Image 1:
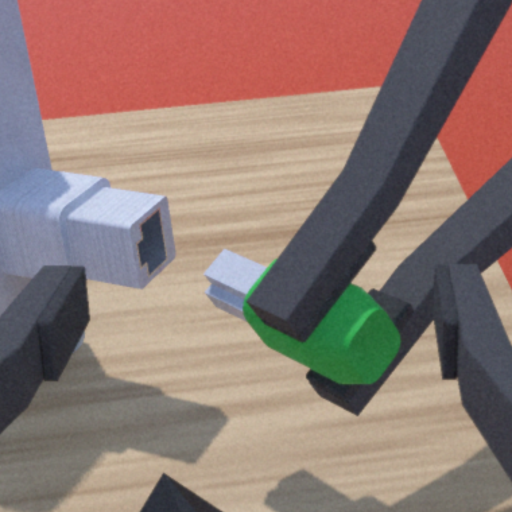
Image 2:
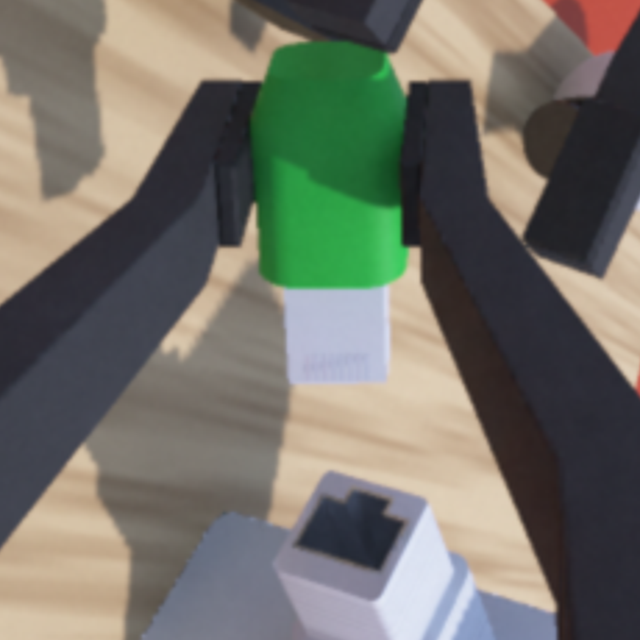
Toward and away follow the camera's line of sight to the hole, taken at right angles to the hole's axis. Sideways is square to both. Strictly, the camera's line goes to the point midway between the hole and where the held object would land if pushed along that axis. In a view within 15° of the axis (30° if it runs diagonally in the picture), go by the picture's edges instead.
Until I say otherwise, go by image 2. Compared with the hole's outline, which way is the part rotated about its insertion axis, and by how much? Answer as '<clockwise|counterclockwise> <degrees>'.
counterclockwise 26.2

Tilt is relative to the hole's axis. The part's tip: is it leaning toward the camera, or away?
toward

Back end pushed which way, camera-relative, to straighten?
Toward the camera.

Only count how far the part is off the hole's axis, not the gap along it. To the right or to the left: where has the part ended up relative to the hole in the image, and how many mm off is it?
To the right, 6 mm

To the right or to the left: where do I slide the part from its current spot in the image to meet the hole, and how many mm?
To the left, 6 mm

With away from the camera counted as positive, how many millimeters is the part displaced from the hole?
6 mm

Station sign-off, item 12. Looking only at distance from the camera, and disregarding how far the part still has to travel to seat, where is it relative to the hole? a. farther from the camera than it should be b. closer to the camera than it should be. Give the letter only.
a

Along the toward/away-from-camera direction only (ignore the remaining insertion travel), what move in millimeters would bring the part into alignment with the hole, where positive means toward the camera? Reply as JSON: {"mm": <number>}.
{"mm": 6}

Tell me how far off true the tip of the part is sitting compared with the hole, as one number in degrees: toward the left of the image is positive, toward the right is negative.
16.7°
